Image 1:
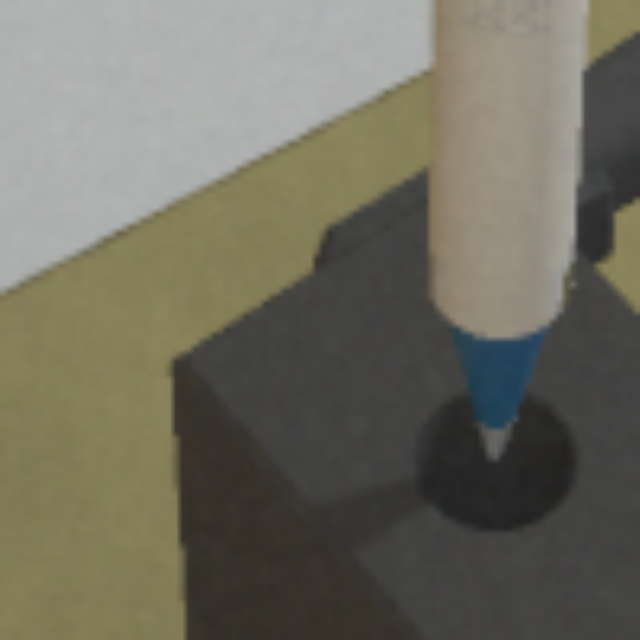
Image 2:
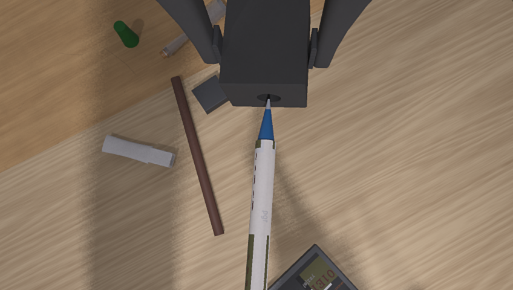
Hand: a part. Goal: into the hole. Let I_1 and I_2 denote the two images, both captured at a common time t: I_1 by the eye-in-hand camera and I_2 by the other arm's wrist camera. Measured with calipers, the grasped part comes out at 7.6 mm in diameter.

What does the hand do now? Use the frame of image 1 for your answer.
It's lined up and straight, so slide it straight in.
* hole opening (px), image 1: [493, 457]
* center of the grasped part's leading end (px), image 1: [493, 453]
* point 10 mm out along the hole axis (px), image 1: [497, 353]
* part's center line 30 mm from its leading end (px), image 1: [505, 122]
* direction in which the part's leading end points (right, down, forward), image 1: [-0.01, 0.74, 0.67]
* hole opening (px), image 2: [268, 98]
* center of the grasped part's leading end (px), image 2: [268, 99]
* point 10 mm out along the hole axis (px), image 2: [267, 123]
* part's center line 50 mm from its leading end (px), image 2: [259, 235]
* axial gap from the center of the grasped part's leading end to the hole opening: 0 mm
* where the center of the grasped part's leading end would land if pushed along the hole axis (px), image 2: [268, 98]
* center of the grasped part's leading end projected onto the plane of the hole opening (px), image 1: [493, 457]
